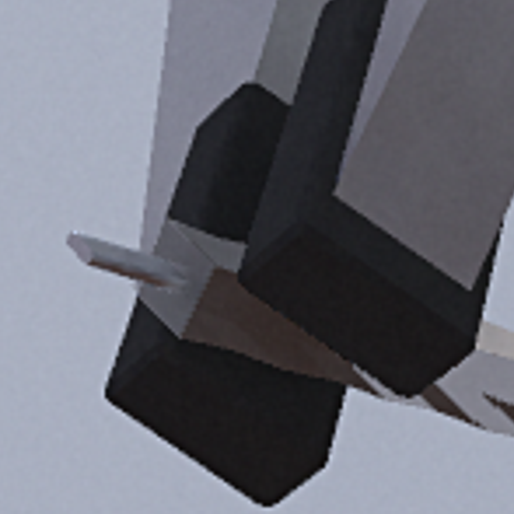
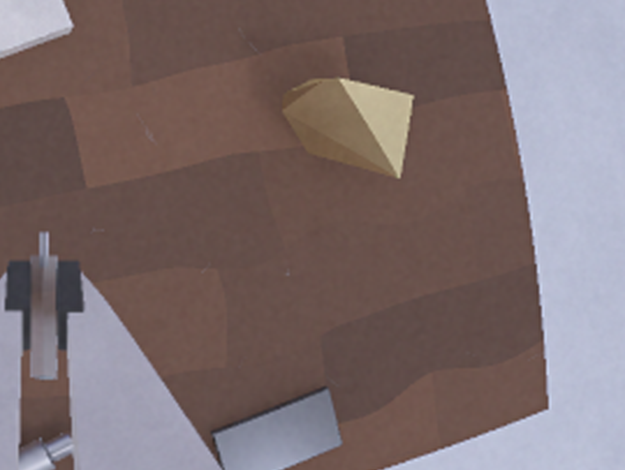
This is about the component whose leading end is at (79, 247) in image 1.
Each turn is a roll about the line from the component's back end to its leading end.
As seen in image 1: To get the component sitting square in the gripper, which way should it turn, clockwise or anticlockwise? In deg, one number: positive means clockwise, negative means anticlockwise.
32

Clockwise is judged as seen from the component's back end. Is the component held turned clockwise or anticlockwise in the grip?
Clockwise

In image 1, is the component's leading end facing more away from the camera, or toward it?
Toward

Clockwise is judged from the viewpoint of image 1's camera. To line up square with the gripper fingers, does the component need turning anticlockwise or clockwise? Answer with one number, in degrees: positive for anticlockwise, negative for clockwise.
-32

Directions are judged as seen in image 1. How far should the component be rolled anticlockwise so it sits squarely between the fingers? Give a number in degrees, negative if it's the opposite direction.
-32
